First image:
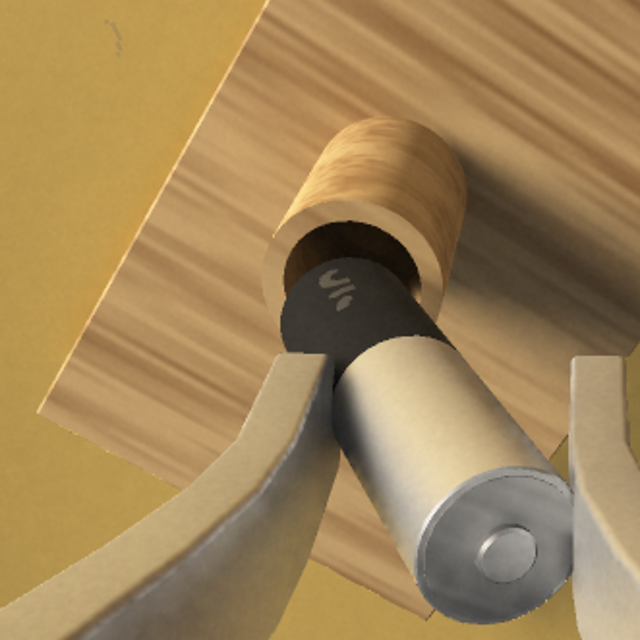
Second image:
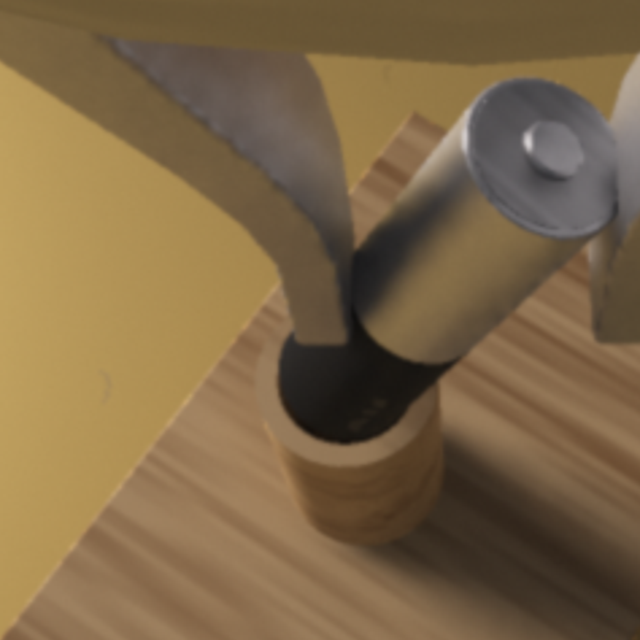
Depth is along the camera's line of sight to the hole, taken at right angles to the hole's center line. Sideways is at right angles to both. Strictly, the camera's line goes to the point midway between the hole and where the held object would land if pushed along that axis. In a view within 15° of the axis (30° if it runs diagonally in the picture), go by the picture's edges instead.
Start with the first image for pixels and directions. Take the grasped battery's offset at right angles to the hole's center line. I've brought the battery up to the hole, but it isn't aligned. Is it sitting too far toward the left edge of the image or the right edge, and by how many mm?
The right edge, 0.7 mm

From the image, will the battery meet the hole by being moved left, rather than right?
Yes

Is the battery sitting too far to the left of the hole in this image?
No

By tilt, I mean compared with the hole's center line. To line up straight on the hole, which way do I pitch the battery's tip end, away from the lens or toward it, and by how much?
Toward the lens, 11°

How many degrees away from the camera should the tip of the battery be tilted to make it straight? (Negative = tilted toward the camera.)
-11°

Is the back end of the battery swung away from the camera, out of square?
No

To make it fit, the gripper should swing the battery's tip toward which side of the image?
Right

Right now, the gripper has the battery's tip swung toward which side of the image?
Left

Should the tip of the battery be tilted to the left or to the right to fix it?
The tip should be tilted to the right.

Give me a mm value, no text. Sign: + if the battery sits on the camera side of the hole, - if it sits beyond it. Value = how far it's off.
-1.6

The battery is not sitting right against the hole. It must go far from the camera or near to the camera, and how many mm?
Near to the camera, by 1.6 mm.
